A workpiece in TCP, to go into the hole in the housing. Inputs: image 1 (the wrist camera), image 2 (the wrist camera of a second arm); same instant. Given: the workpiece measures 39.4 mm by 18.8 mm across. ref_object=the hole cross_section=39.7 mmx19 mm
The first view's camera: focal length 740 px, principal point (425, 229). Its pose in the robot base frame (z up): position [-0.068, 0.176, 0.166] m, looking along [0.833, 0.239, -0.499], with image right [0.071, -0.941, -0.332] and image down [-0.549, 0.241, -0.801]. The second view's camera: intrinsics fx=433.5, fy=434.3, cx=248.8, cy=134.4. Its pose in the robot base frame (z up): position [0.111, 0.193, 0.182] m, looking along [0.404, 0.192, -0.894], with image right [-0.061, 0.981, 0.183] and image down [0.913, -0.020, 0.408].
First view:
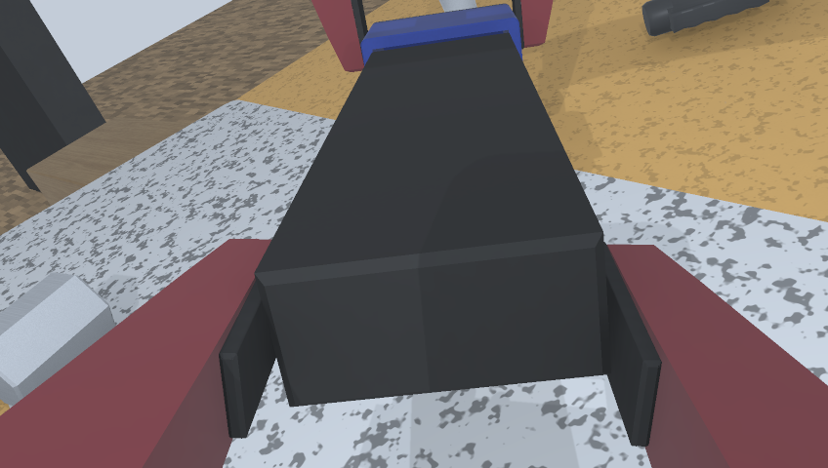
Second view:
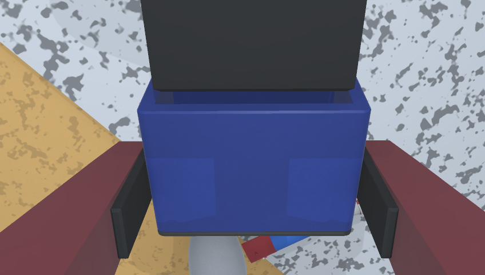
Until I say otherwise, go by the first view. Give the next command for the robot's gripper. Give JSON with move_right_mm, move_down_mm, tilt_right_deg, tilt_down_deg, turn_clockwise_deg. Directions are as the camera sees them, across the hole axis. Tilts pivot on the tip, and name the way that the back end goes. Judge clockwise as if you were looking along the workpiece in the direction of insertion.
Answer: {"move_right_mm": 0.0, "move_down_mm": -0.1, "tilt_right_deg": 0, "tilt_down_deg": 0, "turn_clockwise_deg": 0}
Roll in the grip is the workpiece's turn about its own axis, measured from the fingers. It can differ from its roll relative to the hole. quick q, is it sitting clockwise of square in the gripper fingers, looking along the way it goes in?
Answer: no
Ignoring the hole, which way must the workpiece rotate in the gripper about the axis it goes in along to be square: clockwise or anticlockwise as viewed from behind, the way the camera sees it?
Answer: clockwise
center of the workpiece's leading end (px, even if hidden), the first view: (444, 74)
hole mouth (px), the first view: (444, 72)
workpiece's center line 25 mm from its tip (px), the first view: (443, 94)
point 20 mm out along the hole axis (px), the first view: (444, 87)
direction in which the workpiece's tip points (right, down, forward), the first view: [0.03, -0.40, 0.92]
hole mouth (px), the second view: (253, 82)
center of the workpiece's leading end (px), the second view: (253, 73)
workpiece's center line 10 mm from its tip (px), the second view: (253, 28)
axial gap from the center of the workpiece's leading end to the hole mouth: 2.0 mm
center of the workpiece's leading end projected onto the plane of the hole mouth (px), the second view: (253, 82)
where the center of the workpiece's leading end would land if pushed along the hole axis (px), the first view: (444, 72)
